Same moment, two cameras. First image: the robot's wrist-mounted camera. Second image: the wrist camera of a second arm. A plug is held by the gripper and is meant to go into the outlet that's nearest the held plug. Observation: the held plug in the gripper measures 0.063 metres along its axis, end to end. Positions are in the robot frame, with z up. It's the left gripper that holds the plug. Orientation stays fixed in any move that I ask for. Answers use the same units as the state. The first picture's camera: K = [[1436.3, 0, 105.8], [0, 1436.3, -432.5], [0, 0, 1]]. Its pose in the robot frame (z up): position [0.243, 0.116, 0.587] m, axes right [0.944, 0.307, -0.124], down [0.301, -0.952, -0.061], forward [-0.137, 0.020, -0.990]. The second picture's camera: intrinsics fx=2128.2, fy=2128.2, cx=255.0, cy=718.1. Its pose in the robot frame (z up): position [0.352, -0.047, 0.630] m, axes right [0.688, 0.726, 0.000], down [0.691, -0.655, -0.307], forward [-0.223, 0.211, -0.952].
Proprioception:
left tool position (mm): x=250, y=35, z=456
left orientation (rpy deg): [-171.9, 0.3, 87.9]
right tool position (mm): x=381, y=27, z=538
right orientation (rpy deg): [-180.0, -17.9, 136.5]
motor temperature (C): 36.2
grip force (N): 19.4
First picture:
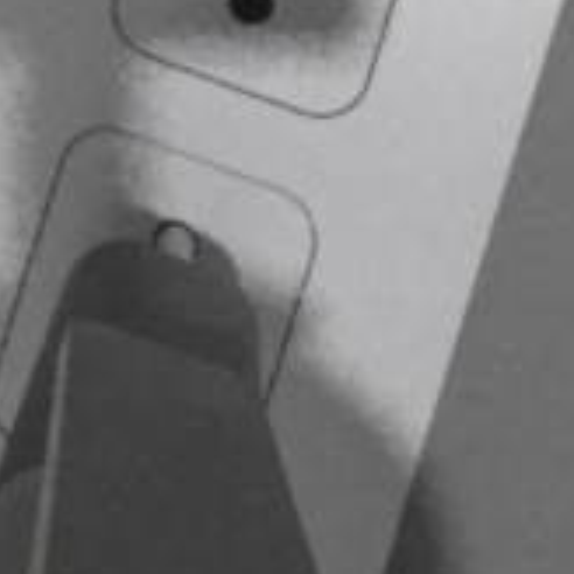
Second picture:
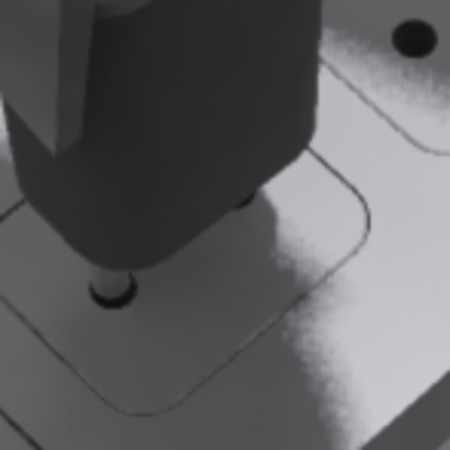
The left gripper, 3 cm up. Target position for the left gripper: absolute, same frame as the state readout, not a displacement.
x=250, y=35, z=486

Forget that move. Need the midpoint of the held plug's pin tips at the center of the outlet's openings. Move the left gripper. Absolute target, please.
x=250, y=35, z=456
